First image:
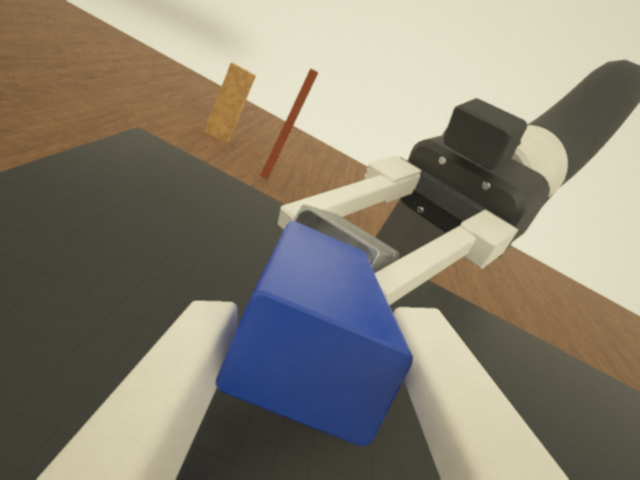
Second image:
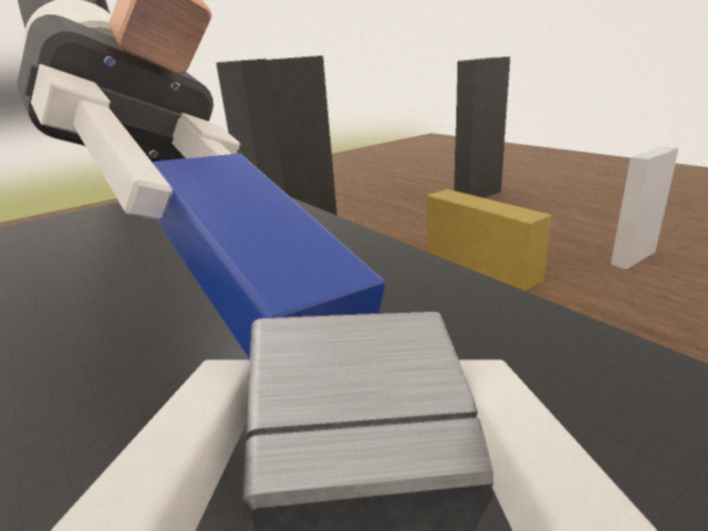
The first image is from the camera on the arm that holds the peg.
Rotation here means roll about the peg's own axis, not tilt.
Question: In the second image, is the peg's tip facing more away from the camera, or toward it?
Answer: toward
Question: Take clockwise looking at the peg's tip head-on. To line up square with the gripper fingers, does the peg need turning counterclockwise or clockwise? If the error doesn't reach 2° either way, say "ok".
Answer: clockwise
